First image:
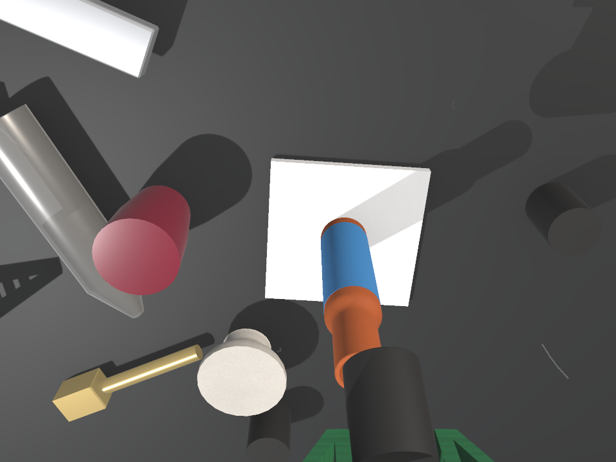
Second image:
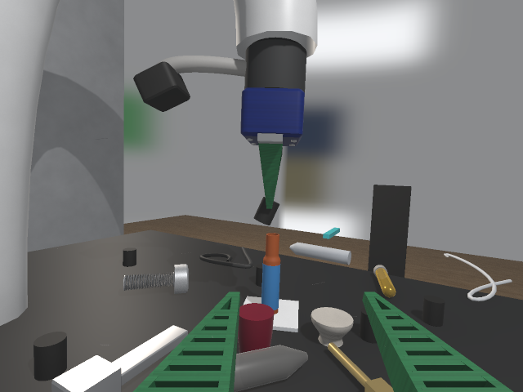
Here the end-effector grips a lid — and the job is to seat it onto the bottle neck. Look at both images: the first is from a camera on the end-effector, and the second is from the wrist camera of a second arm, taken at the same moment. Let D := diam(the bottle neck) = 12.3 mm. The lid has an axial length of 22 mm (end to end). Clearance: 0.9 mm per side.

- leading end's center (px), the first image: [381, 366]
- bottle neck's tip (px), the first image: [360, 373]
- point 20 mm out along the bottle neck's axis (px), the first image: [367, 435]
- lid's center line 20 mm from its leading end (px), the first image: [394, 457]
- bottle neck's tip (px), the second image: [272, 234]
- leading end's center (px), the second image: [261, 221]
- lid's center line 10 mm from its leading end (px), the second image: [266, 212]
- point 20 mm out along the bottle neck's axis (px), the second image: [273, 213]
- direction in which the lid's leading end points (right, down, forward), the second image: [-0.42, 0.91, 0.05]
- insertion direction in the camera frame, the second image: [-0.04, 1.00, 0.07]
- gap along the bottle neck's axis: 10.8 mm
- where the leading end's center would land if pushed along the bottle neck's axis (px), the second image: [261, 233]
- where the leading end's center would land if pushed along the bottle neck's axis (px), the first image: [376, 336]

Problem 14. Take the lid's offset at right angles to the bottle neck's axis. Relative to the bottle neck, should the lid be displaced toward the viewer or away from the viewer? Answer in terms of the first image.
Away from the viewer

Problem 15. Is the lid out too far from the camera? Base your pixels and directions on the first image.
No

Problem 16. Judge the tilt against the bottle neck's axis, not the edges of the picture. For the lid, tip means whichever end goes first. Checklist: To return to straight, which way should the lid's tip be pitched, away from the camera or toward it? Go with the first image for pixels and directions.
The tip should be pitched 22° away from the camera.

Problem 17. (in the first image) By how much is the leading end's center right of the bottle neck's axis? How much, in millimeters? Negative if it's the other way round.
5.0

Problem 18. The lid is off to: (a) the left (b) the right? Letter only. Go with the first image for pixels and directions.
b

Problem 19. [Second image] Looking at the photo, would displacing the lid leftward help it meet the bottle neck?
No

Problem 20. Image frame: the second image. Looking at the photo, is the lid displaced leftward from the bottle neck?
Yes
